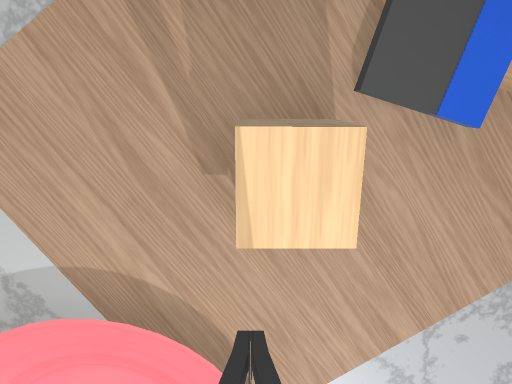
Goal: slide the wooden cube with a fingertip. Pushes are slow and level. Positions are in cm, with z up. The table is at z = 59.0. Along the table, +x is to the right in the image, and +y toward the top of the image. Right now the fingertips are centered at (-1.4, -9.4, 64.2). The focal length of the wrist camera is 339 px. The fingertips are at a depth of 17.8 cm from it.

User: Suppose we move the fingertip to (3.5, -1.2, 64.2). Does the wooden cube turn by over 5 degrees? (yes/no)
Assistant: yes

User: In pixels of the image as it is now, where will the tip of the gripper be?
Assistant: (356, 188)

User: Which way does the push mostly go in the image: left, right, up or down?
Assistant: up

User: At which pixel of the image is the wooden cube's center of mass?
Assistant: (291, 176)

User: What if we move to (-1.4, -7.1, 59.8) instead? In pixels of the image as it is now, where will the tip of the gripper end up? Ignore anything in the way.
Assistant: (250, 261)

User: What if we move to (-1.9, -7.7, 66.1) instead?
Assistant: (237, 336)

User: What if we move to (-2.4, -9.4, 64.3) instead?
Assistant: (231, 341)

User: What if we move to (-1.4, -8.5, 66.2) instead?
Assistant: (250, 352)

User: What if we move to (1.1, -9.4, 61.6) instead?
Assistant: (292, 309)

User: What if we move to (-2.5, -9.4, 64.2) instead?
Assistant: (229, 338)

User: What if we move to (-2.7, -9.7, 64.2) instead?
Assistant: (225, 343)

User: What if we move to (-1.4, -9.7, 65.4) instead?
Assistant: (250, 360)
